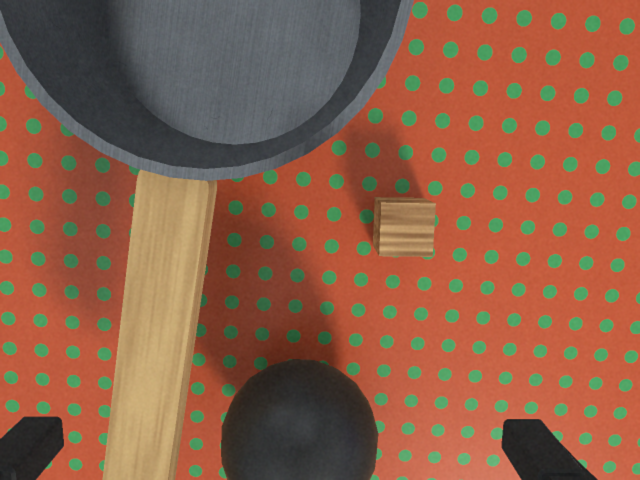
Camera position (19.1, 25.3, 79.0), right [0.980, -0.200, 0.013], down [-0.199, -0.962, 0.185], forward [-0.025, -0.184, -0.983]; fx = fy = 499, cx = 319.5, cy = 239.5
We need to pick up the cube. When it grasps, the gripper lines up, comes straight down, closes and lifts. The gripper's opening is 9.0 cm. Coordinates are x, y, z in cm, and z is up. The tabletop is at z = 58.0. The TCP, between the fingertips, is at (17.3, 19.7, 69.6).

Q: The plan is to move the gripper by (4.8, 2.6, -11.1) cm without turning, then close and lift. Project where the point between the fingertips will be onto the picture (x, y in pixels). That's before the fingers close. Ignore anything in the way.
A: (400, 201)

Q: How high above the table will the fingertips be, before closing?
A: 0.6 cm

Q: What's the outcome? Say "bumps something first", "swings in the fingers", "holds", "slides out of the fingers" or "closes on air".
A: holds

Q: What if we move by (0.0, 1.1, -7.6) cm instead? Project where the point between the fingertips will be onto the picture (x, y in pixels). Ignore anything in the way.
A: (290, 283)

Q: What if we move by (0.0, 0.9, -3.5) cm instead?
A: (284, 328)
